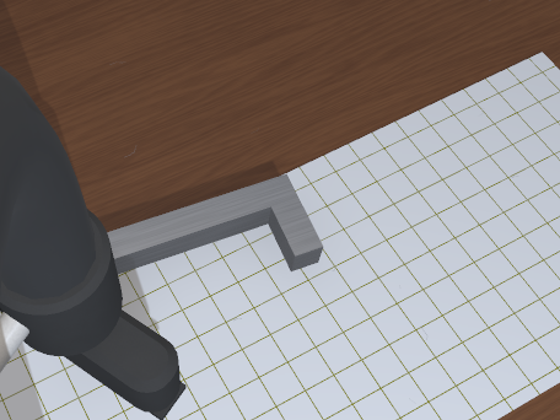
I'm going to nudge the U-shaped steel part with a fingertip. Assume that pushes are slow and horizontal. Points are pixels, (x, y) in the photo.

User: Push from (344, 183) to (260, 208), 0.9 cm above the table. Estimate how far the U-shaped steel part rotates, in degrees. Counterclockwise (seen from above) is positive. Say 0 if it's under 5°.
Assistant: 0
